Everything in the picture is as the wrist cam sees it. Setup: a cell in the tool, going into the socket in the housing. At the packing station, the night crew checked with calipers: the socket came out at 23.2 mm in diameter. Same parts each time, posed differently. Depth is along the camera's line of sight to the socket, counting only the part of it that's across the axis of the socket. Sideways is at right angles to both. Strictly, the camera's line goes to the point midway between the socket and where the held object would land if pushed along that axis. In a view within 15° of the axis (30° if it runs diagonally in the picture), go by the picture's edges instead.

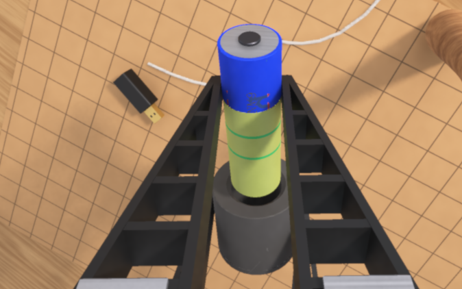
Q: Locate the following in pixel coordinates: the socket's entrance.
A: (256, 182)
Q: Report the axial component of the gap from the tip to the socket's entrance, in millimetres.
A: 12 mm

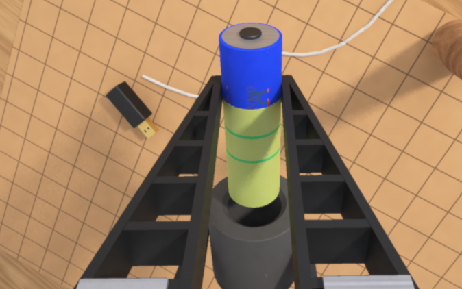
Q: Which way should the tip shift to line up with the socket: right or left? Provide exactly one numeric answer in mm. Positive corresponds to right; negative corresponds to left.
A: 0
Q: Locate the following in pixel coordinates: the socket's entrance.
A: (254, 201)
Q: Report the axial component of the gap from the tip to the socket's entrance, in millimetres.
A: 8 mm

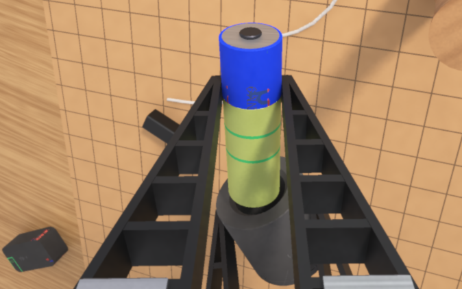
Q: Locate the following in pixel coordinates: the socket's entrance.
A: (258, 189)
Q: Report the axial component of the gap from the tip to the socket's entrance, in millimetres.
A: 6 mm

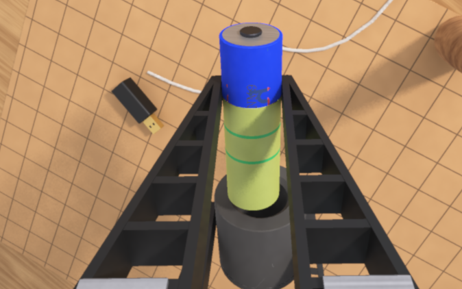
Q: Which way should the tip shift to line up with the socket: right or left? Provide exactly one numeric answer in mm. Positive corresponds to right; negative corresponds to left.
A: 3
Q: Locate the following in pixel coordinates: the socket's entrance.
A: (260, 193)
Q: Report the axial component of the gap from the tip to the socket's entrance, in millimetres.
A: 8 mm

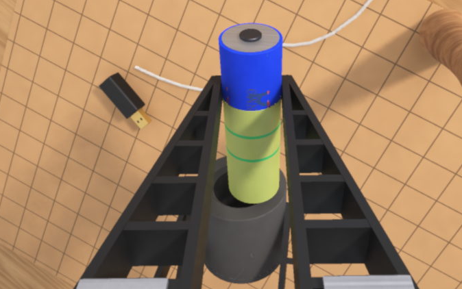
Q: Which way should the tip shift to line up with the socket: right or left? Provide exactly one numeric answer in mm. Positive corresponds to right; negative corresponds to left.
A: -6
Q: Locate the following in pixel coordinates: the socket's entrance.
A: (240, 184)
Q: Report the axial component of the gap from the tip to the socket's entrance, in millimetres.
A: 4 mm
